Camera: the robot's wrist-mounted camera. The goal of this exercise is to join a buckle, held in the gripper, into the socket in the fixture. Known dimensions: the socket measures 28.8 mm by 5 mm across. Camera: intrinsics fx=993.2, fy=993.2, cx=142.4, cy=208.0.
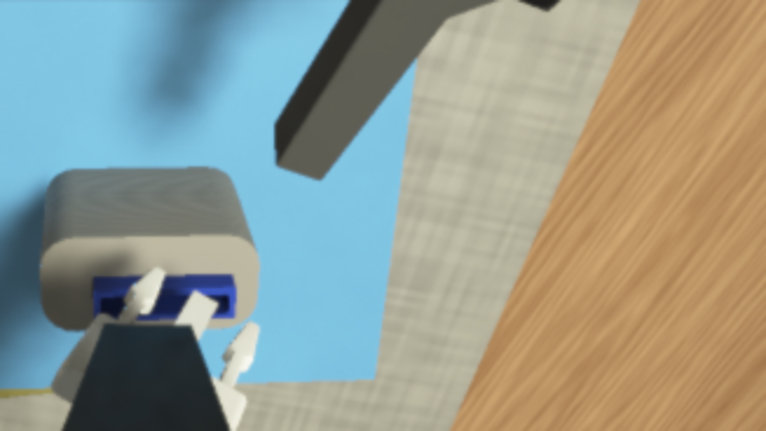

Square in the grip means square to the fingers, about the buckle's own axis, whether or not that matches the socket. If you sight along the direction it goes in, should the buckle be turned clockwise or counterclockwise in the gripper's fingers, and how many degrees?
Counterclockwise, 24 degrees
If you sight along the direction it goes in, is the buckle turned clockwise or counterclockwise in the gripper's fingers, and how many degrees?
Clockwise, 24 degrees
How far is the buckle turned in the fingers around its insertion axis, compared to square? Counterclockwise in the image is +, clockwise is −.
-24°
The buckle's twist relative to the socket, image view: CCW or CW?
CW
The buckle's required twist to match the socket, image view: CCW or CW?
CCW
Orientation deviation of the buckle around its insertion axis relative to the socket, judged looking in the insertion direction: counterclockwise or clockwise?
clockwise
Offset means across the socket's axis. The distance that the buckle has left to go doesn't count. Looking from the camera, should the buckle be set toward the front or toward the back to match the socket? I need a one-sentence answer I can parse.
It should be set toward the back.
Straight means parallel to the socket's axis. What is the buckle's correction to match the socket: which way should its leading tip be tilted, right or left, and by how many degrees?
Left, 21 degrees
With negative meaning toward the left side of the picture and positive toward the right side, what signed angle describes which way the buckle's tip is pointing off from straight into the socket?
+21°
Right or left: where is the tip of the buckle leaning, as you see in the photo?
right
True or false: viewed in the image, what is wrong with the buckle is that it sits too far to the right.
True
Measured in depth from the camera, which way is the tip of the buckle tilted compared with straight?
Away from the camera
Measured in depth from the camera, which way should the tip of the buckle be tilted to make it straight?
Toward the camera
